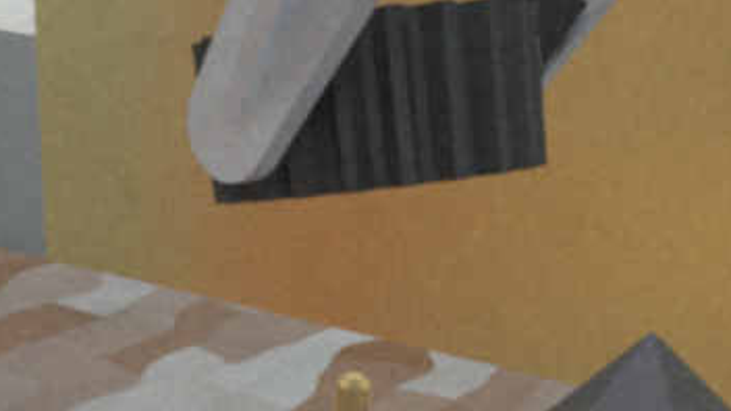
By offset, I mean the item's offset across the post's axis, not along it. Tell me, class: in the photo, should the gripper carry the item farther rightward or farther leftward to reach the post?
It should carry it farther leftward.
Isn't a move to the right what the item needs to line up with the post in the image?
No
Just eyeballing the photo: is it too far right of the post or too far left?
It's too far right.
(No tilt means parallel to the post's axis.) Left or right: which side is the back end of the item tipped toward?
Left
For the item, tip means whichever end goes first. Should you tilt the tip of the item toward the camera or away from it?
away
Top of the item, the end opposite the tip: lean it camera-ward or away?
Camera-ward
